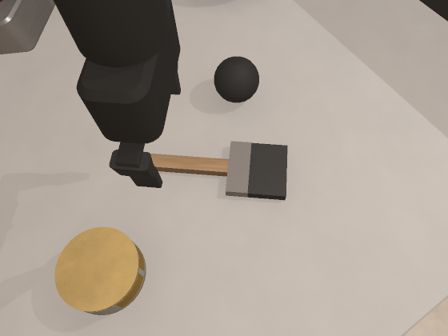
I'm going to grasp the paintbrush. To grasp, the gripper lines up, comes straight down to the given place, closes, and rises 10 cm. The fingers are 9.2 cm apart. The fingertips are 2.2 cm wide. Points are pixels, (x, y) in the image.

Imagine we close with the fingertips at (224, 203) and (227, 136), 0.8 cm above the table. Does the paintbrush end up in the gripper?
Yes
